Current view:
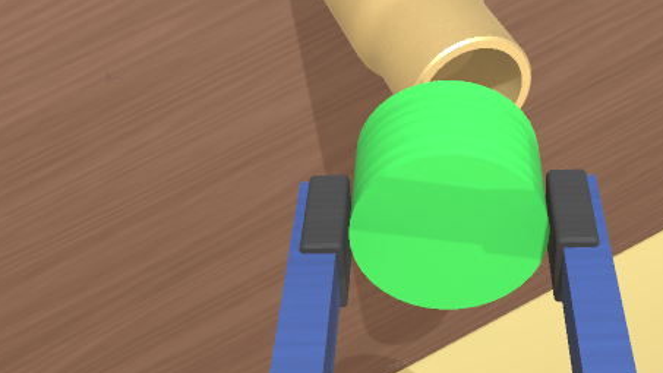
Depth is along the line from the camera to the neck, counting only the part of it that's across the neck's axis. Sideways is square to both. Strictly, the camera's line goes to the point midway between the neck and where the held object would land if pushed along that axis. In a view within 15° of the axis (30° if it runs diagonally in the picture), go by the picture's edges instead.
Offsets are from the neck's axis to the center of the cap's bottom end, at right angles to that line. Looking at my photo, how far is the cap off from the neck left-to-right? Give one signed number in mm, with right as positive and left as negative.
-9.7 mm
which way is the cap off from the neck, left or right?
left
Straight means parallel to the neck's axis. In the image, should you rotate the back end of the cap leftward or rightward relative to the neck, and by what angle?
Rightward, 17°
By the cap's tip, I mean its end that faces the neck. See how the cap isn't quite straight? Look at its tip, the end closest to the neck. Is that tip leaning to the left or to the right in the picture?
Right
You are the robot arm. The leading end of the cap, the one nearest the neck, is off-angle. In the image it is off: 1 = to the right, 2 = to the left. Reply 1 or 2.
1
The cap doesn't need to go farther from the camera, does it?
Yes, it does.
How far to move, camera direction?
8.4 mm away from the camera.
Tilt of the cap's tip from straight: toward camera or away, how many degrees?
Away, 14°
